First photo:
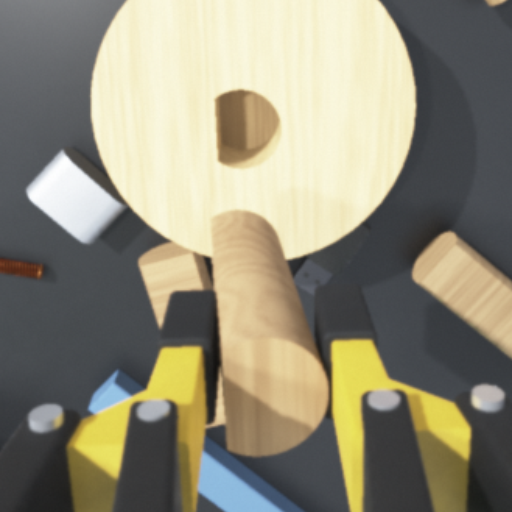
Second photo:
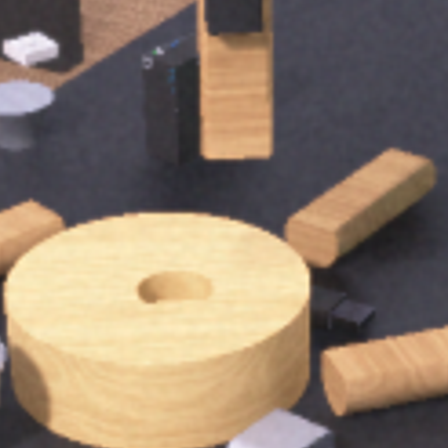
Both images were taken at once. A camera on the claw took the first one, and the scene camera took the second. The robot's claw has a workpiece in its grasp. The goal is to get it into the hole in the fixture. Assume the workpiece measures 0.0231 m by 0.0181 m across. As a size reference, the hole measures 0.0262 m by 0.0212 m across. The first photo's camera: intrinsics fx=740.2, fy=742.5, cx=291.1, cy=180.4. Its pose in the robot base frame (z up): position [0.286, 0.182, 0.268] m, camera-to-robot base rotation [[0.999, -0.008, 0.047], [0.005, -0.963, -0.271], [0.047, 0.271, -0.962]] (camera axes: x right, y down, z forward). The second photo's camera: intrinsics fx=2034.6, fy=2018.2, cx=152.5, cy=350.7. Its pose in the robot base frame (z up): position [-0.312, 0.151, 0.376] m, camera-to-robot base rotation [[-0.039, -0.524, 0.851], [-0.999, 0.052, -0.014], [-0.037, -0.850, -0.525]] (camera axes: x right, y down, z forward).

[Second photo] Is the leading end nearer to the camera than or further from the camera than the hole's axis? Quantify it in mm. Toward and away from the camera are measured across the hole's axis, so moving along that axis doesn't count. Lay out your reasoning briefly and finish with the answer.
Leading end at (237, 150), hole at (175, 289)
Gap along the axis ≈ 50.9 mm
Pushed straight in, it lands at (240, 286)
Its miss has a component of 1.1 px further from the camera
Scale that way ≈ 1.47 px/mm
Offset = 1.1 / 1.47 = 0.7 mm
=> Further, 0.7 mm

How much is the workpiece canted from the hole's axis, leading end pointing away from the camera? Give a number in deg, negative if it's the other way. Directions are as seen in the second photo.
-5

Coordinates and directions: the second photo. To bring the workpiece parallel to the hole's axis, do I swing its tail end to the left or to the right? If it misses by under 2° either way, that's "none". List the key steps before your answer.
Leading end at (237, 150)
30 mm back along its center line: (236, 62)
If it were straight, that would be at (236, 65)
The difference has a component of 0.2 px to the left
At about 3.17 px/mm, that's 0.2 / 3.17 = 0.1 mm
Its tail end leans asin(0.1 / 30) = 0° that way
=> none

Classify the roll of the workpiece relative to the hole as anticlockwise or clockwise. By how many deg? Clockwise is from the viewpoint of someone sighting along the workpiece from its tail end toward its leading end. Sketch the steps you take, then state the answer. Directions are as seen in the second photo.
Across its leading end, its midline runs from (202, 152) to (273, 148)
Matched to the hole, that would run from (202, 152) to (273, 148)
So it's rolled about 0°
=> 0°
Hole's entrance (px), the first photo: (241, 129)
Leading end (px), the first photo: (237, 251)
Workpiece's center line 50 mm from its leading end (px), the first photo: (253, 342)
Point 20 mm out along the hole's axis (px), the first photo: (239, 143)
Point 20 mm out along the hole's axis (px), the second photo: (173, 237)
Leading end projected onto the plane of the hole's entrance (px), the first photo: (240, 195)

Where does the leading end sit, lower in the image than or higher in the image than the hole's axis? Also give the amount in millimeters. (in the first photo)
Lower, 21.9 mm

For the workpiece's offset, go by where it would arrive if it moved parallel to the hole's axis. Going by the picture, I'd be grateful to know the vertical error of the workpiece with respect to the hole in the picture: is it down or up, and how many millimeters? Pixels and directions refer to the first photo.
Down, 21.9 mm
